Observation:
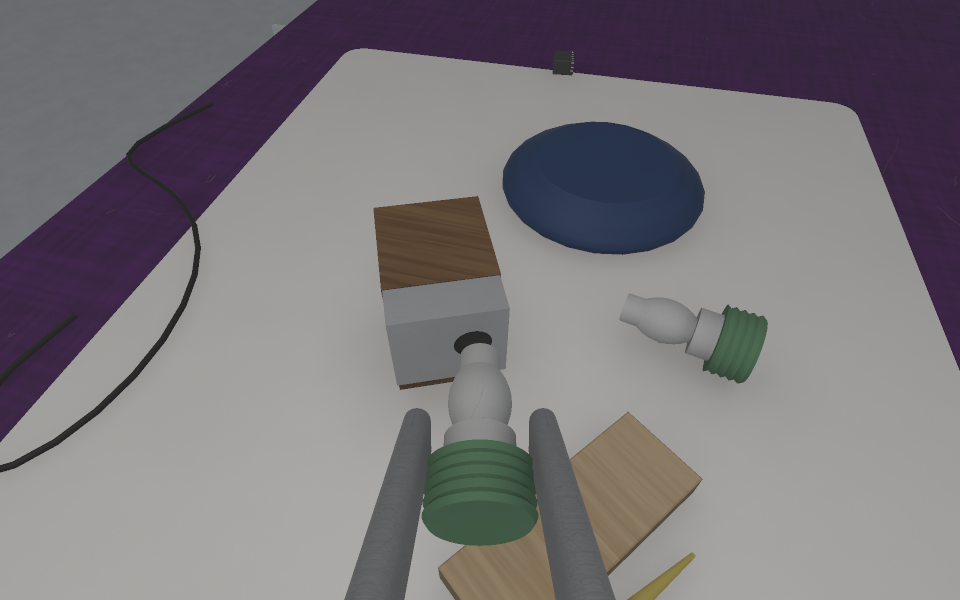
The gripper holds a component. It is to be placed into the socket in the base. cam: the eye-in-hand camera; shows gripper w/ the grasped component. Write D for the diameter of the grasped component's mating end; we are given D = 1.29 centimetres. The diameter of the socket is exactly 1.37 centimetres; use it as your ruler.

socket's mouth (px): (473, 343)
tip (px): (480, 355)
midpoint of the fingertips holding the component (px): (480, 433)
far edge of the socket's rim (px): (475, 354)
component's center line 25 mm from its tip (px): (480, 421)
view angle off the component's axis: 51°
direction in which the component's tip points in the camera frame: [0.00, -0.71, 0.70]
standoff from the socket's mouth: 11 mm
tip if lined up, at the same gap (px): (478, 369)
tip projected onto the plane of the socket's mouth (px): (473, 328)
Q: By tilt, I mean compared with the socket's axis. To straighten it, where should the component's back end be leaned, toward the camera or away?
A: It should be leaned away from the camera.
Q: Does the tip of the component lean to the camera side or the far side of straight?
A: It leans to the far side, by 4°.
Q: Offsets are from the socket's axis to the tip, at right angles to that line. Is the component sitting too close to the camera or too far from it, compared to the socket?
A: Too close
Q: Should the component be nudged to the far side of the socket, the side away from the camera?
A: Yes
